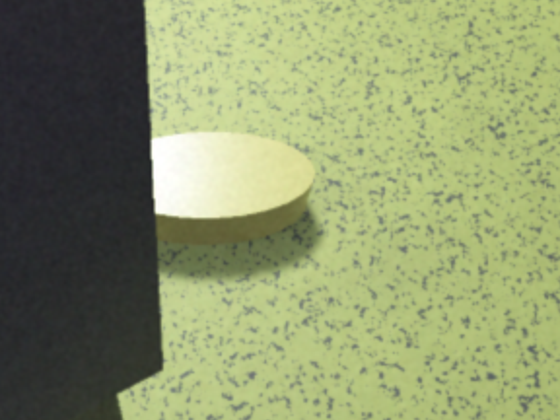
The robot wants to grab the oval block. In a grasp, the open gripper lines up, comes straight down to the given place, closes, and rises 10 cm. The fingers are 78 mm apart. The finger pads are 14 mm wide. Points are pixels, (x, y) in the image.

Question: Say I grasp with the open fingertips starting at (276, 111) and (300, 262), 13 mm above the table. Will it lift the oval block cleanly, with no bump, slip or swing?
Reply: Yes
